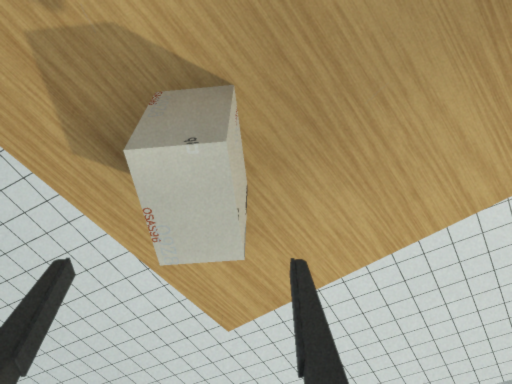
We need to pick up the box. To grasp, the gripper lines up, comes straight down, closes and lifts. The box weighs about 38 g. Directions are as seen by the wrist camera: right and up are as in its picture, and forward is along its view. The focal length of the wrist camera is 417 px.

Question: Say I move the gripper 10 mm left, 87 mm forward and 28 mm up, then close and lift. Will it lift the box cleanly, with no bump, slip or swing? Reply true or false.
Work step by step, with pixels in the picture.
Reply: Open fingertips: (127, 182) and (257, 182)
Their height above the table: 23 mm
Way in: clear.
The fingers overlap it by 38 mm from their tips.
Width at the pads: 40 mm
Once gripped, the pads press on it head-on.
Weight: about 38 g
Center of mass: (198, 172), 11 mm horizontally from the middle of where it's gripped
The pads can hold that.
Answer: true

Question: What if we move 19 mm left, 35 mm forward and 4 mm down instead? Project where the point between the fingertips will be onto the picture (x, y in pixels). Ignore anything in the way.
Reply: (148, 259)

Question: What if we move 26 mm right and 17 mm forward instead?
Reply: (263, 257)

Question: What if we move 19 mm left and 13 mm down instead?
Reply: (119, 307)

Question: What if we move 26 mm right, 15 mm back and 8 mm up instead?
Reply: (267, 246)

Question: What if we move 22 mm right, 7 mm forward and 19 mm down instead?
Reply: (253, 319)

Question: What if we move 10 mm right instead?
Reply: (215, 266)

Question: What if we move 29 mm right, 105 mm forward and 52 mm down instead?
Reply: (265, 326)

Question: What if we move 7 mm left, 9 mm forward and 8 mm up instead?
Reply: (164, 237)
